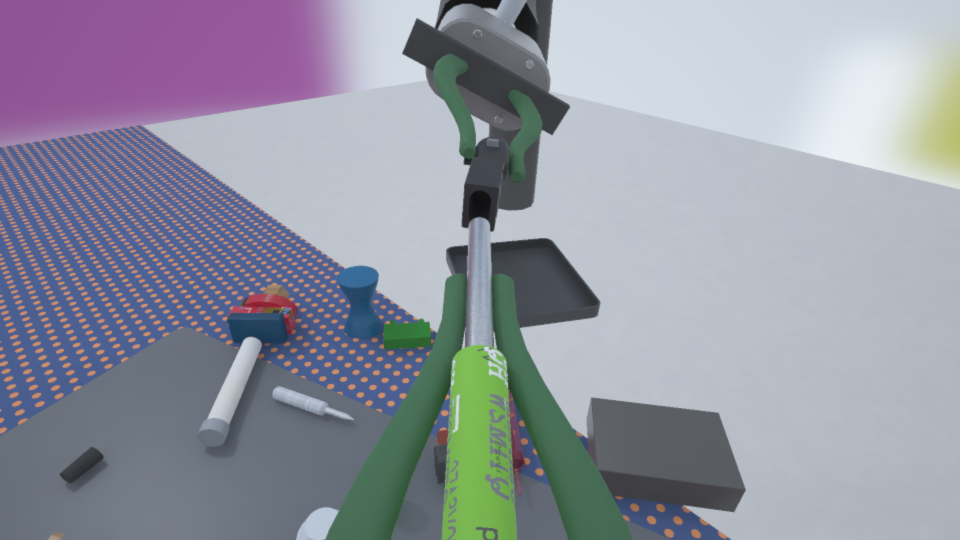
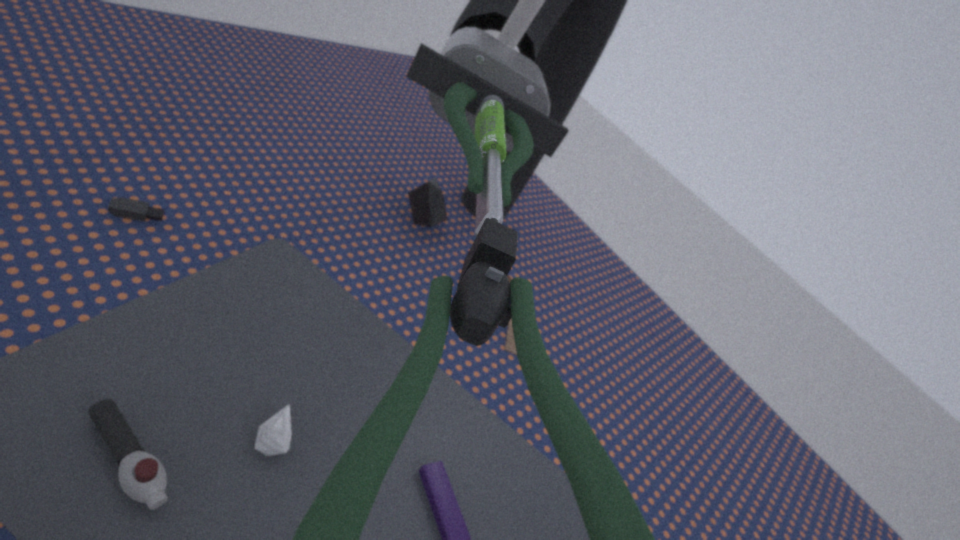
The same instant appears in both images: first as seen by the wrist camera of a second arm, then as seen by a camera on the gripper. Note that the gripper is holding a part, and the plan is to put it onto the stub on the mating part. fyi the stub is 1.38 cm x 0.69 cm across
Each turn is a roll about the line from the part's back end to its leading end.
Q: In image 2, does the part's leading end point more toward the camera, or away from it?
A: Away
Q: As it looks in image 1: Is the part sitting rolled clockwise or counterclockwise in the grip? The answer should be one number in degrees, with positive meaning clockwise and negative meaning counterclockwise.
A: -23
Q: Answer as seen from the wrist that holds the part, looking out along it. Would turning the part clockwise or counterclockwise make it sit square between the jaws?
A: Counterclockwise
